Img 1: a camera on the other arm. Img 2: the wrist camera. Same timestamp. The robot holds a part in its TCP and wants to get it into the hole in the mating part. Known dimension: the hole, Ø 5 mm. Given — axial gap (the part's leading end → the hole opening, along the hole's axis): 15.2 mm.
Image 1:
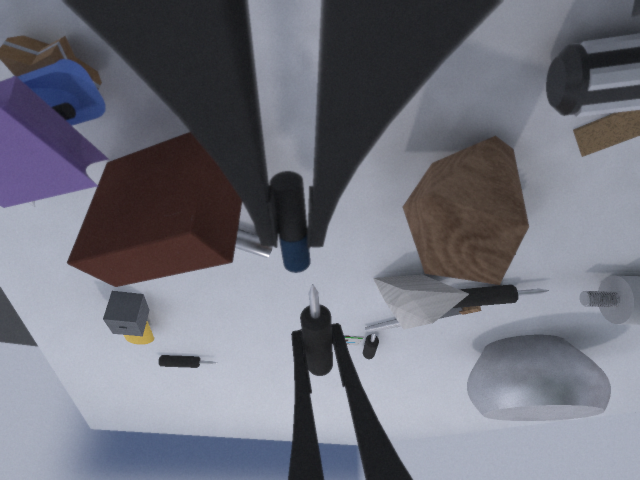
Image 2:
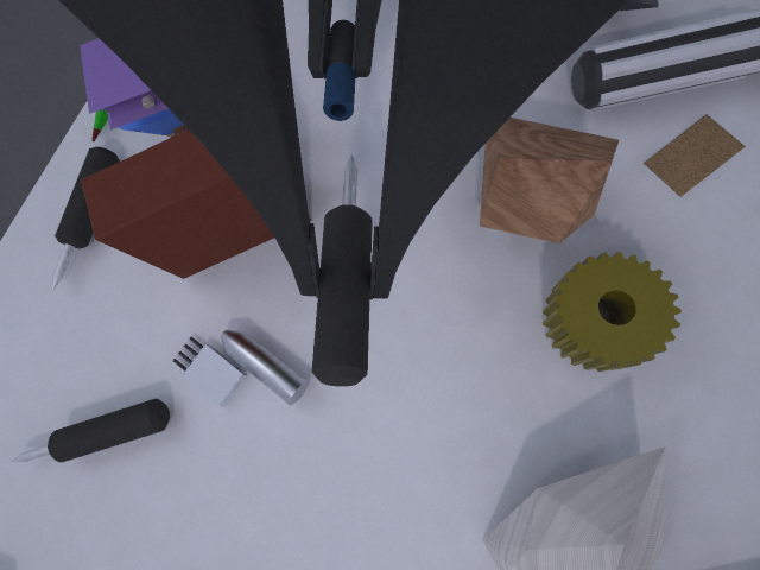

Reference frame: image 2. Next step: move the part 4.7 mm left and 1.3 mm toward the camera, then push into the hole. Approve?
Yes. It's already straight, so go ahead.
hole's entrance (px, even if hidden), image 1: (297, 262)
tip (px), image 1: (312, 284)
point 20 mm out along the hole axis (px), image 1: (301, 298)
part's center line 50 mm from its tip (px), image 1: (318, 351)
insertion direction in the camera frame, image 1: [-0.04, -0.68, -0.73]
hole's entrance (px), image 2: (338, 110)
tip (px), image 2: (352, 155)
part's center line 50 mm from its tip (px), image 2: (342, 321)
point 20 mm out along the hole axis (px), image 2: (334, 164)
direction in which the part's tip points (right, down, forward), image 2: [0.02, -0.90, 0.43]
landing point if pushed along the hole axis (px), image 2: (354, 115)
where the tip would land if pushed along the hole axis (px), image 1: (310, 257)
